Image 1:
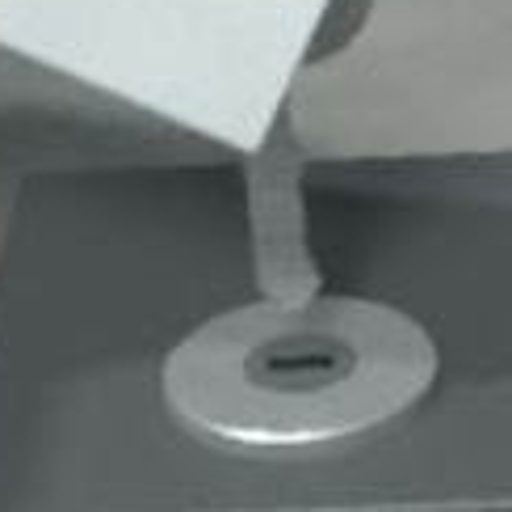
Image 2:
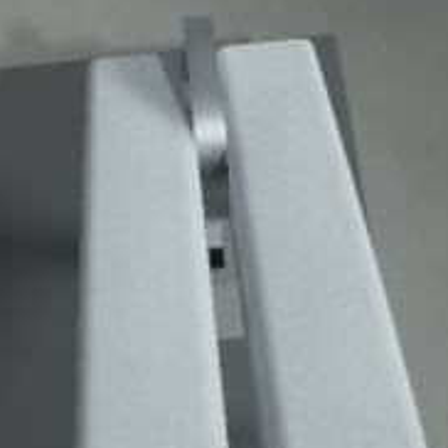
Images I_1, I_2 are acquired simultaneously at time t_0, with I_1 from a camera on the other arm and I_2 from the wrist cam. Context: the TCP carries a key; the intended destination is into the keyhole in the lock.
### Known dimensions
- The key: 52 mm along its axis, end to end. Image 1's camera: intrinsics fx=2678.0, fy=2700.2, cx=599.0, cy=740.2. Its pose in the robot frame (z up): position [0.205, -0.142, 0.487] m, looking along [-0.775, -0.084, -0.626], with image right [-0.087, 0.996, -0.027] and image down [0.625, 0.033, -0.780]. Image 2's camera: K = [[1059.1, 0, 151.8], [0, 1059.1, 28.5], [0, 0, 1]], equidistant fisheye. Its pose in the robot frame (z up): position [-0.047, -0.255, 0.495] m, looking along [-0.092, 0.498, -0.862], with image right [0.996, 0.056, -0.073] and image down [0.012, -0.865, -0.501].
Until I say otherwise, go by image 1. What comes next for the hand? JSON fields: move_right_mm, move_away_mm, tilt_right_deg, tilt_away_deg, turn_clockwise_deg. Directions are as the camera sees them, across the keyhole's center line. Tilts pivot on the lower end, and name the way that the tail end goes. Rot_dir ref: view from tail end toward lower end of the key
{"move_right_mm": 0.0, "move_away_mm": -0.1, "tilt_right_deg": 0, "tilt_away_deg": 0, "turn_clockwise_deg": 0}
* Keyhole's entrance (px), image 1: (299, 363)
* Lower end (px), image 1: (293, 304)
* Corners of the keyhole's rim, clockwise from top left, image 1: (266, 358), (333, 355), (333, 367), (265, 371)
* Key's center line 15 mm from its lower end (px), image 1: (281, 180)
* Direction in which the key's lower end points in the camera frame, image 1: [0.02, 0.78, 0.63]
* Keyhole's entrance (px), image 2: (214, 246)
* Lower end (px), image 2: (212, 232)
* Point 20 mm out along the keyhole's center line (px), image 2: (211, 203)
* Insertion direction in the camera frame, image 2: [0.07, 0.50, 0.86]
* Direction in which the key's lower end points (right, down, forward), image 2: [0.07, 0.51, 0.86]
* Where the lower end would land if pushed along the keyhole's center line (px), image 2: (213, 246)
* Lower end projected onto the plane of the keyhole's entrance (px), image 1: (299, 362)
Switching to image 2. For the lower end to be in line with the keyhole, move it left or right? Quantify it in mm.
0 mm
